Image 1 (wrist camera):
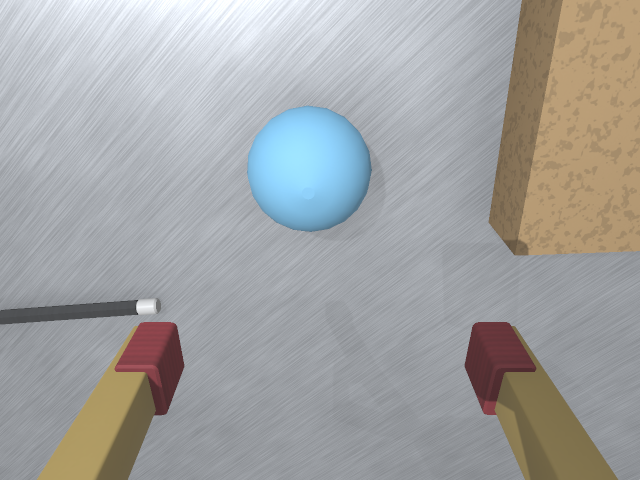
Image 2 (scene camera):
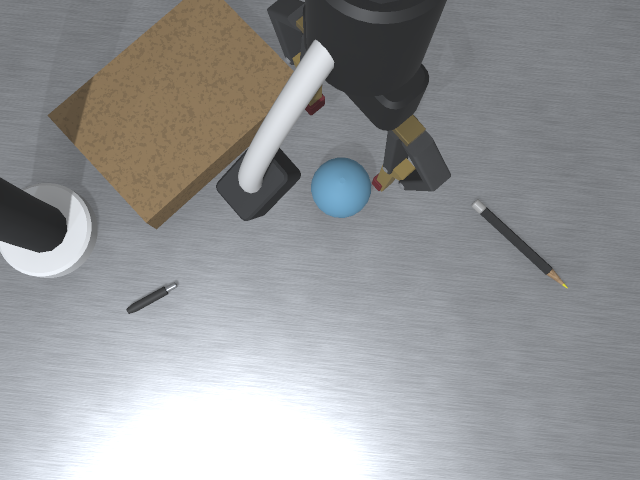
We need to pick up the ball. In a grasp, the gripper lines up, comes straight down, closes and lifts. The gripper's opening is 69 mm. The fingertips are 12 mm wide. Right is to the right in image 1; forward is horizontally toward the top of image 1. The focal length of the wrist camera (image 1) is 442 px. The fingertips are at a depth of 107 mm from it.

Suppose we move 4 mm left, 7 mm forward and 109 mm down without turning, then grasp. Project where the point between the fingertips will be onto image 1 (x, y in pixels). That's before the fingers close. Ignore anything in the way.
[312, 169]

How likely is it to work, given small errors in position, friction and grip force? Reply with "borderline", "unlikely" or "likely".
likely

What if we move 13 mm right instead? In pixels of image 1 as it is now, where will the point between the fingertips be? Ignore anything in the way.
[376, 345]

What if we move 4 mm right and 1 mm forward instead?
[340, 342]

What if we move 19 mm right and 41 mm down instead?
[381, 259]

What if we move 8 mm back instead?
[324, 370]
